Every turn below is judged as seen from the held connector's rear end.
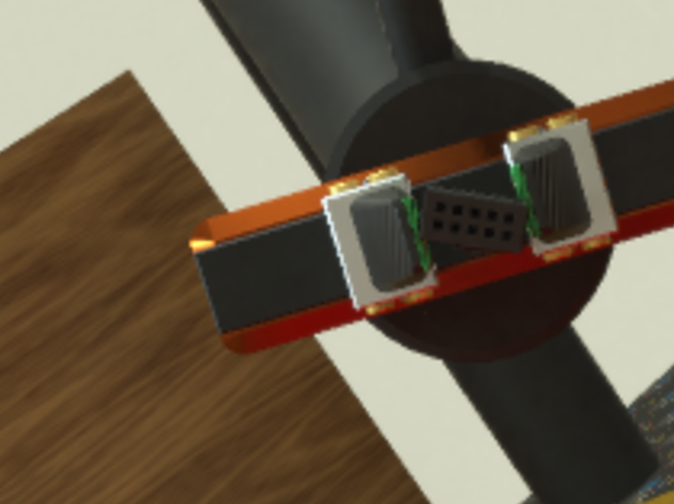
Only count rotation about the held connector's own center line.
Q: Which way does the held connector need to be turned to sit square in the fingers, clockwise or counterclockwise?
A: Clockwise
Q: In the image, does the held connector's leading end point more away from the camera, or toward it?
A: Toward
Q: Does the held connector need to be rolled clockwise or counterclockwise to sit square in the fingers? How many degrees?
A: Clockwise, 25°
